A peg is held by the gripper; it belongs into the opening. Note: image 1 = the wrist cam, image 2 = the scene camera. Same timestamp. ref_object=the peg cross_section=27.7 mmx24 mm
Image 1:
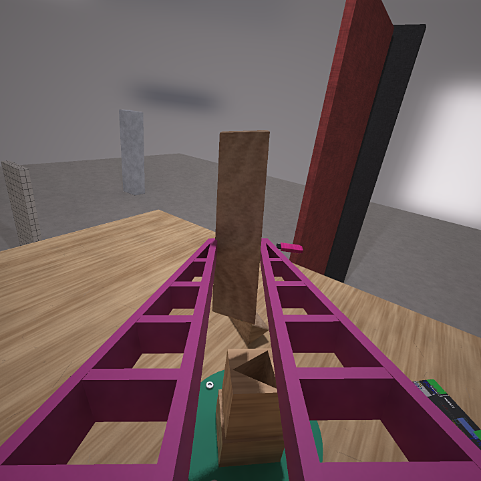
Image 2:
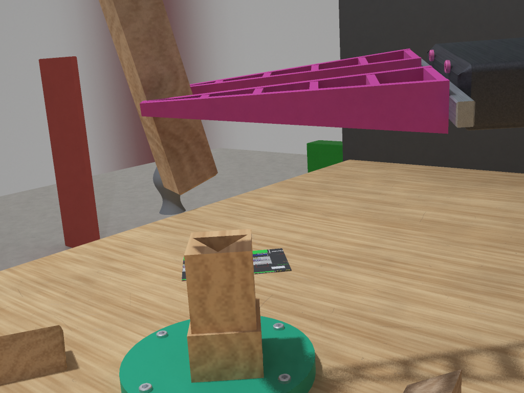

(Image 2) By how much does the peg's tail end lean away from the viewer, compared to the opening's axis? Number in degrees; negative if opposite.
0
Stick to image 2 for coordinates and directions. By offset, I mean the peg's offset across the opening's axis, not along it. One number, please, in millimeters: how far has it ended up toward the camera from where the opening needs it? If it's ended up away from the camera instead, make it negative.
+13.6 mm
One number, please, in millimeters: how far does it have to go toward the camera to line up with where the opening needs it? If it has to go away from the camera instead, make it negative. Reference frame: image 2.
-13.6 mm
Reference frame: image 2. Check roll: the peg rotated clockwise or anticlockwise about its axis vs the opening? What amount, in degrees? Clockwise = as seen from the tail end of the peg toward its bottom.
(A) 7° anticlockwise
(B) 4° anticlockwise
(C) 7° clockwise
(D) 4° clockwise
C
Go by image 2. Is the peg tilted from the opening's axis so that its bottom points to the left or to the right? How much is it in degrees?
13° right
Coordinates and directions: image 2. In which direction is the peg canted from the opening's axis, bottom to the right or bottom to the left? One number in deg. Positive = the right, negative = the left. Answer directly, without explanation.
13
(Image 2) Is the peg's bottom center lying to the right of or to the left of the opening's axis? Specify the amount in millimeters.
13.1 mm left
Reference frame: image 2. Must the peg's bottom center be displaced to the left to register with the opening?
No
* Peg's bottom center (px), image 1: [239, 313]
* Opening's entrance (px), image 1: [259, 368]
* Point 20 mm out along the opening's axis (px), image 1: [264, 344]
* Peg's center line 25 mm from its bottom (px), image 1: [242, 272]
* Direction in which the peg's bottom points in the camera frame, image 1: [-0.06, 0.98, 0.21]
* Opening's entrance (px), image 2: [219, 241]
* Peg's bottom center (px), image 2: [187, 186]
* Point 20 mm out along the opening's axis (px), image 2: [216, 202]
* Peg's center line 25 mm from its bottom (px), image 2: [170, 135]
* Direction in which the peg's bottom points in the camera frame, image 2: [0.28, 0.93, 0.25]
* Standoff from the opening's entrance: 32.6 mm
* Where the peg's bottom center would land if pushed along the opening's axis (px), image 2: [193, 252]
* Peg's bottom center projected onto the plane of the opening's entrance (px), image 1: [233, 354]
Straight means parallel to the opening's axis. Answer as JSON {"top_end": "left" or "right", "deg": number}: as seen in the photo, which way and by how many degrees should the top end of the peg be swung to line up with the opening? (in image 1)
{"top_end": "right", "deg": 5}
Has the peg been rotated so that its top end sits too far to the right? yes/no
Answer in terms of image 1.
no
